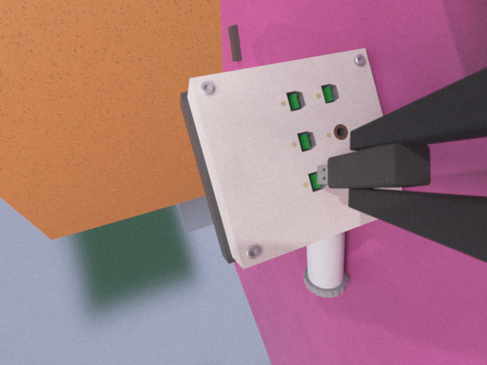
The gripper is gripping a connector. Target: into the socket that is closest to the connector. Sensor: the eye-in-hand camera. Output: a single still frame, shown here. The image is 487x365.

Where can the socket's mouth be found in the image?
(317, 180)
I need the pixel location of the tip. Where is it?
(324, 175)
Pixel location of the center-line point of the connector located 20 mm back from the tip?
(354, 171)
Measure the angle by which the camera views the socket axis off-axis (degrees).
30.0
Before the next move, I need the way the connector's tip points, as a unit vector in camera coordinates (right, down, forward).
[-0.25, 0.04, 0.97]
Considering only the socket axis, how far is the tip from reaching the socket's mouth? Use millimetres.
6 mm
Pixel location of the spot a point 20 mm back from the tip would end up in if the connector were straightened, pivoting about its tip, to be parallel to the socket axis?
(354, 171)
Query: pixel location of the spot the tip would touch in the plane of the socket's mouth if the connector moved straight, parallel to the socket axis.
(317, 176)
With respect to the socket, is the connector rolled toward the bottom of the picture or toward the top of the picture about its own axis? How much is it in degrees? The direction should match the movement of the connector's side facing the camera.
16.1° up
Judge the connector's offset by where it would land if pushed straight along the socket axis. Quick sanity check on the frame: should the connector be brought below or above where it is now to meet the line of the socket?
Below
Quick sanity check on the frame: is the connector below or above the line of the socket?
Above
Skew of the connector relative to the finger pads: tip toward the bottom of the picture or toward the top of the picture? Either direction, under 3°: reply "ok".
Down
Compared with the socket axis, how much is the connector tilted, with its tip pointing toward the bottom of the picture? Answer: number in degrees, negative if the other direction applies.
0.0
